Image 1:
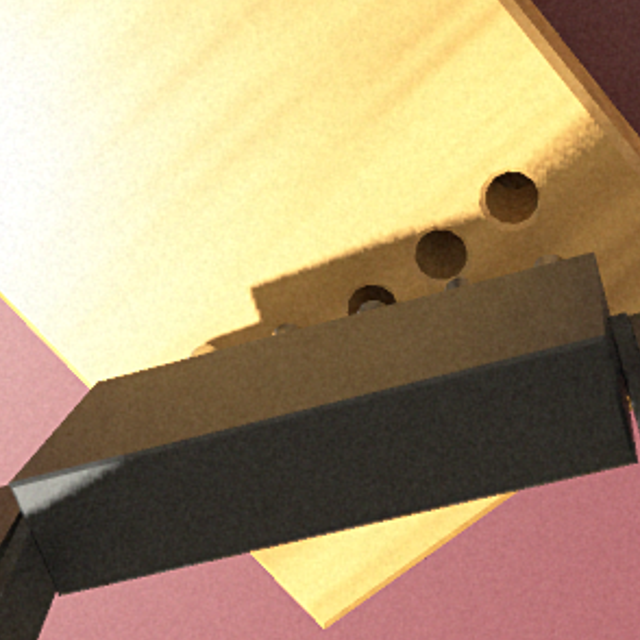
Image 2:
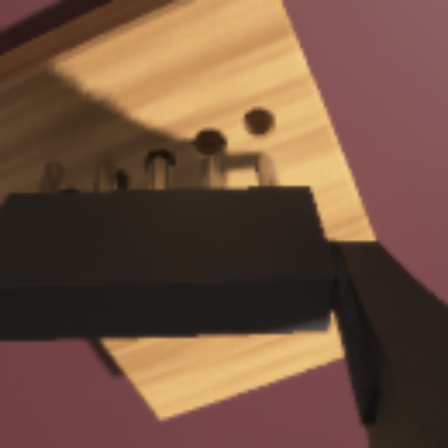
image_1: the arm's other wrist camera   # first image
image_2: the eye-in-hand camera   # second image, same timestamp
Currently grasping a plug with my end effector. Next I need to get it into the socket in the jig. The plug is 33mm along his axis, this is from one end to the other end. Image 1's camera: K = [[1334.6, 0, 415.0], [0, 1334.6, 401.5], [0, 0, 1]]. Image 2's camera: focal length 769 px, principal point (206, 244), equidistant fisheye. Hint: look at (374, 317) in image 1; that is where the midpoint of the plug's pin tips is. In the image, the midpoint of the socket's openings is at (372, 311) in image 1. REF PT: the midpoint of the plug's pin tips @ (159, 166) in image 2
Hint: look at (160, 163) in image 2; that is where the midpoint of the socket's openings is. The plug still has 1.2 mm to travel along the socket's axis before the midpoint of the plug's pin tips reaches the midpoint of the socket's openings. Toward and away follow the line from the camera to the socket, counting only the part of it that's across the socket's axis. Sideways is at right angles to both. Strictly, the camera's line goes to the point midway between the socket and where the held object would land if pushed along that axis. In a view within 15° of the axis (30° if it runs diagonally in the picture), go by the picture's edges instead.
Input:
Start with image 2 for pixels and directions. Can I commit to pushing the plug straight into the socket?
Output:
Not yet. Roll the plug 24 degrees anticlockwise, as seen from its back end. Then slide it straight in.
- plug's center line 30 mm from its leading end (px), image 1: (321, 455)
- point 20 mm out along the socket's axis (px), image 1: (340, 395)
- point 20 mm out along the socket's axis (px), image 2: (161, 239)
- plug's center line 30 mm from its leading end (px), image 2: (159, 294)
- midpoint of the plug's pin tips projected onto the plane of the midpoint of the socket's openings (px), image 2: (159, 162)
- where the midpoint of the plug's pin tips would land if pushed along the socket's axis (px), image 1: (375, 313)
